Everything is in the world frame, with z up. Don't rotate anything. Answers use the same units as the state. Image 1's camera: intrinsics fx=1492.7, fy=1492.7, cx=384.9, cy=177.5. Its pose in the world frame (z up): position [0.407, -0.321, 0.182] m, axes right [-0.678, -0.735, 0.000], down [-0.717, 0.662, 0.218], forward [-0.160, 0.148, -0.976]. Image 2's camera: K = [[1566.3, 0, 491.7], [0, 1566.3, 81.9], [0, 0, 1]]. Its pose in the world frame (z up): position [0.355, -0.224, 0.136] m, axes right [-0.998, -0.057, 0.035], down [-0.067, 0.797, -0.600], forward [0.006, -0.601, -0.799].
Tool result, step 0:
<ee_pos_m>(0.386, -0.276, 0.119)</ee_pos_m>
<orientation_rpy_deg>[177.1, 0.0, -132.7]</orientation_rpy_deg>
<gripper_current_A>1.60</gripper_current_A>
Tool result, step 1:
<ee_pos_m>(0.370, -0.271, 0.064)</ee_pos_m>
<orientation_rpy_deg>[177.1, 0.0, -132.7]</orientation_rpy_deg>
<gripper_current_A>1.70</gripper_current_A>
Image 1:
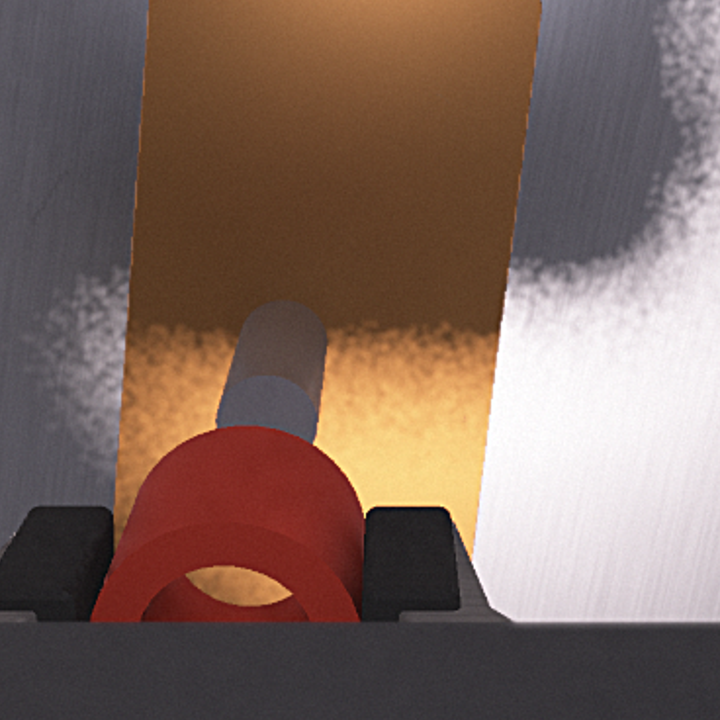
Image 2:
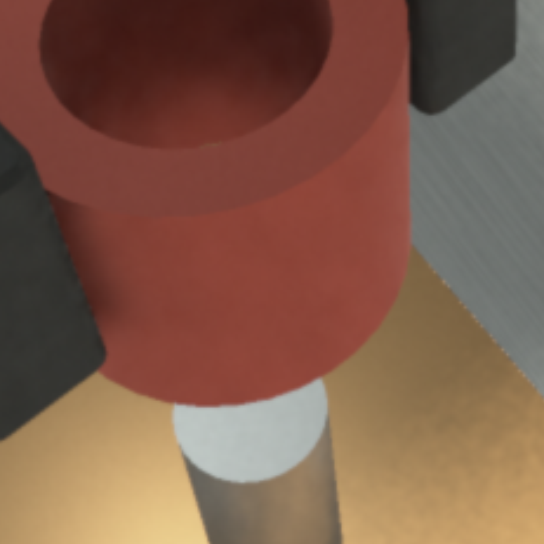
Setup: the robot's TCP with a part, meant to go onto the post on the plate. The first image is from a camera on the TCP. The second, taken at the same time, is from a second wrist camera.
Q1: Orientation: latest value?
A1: [177.1, 0.0, -132.7]
